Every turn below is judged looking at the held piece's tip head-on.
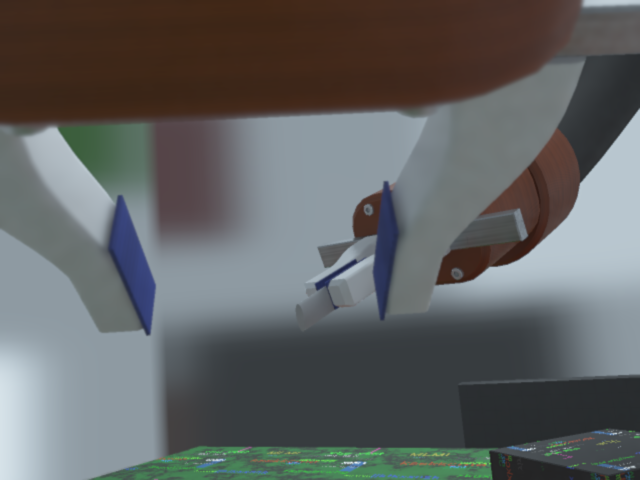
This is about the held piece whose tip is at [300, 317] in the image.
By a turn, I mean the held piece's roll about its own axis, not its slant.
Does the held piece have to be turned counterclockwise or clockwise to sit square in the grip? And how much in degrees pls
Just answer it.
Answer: Counterclockwise, 15°

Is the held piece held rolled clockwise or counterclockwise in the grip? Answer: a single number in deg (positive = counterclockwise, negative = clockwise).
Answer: -15
